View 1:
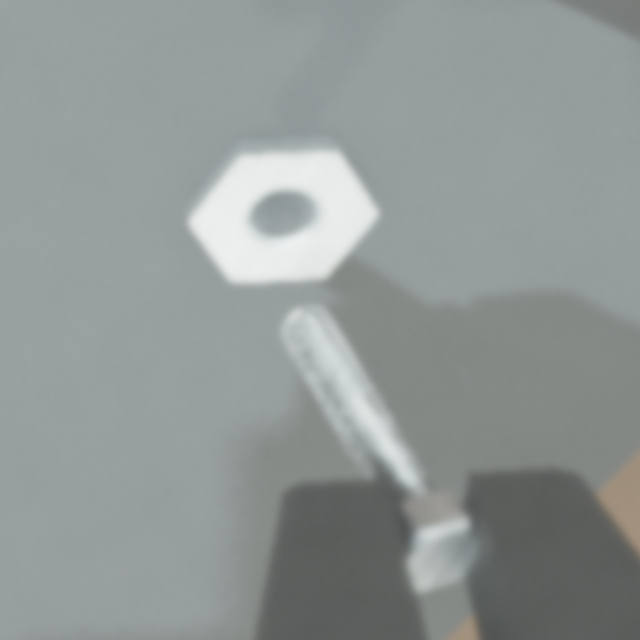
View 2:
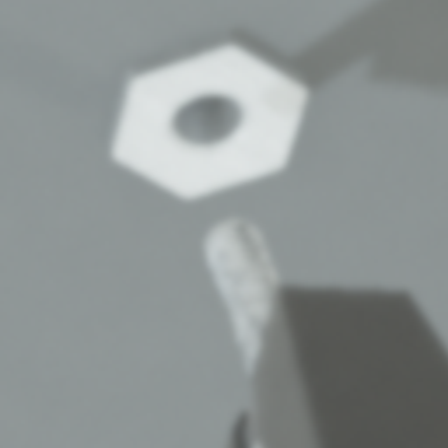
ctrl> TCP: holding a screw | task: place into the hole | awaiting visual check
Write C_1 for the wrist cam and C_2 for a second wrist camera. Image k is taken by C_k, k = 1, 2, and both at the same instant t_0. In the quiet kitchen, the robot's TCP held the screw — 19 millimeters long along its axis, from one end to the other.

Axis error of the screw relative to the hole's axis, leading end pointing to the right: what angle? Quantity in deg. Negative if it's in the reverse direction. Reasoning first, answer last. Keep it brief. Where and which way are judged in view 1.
Leading end at (304, 324)
10 mm back along its center line: (372, 440)
If it were straight, that would be at (329, 448)
The difference has a component of 44.4 px to the right
At about 18.31 px/mm, that's 44.4 / 18.31 = 2.4 mm
Its tail end leans asin(2.4 / 10) = 14° that way, so its leading end points to the left
Final answer: -14
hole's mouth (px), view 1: (283, 218)
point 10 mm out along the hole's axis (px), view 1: (306, 331)
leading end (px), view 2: (232, 242)
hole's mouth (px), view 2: (209, 124)
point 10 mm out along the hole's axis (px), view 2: (236, 247)
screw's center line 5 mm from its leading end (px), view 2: (250, 289)
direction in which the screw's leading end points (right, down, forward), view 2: [-0.06, -0.52, 0.85]
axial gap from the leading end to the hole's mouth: 9.6 mm
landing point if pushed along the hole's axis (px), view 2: (207, 124)
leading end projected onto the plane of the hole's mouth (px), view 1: (283, 216)
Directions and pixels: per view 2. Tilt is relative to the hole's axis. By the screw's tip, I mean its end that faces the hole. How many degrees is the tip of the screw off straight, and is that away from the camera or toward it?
14°, away from the camera
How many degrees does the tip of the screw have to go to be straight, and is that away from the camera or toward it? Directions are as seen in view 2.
14°, toward the camera
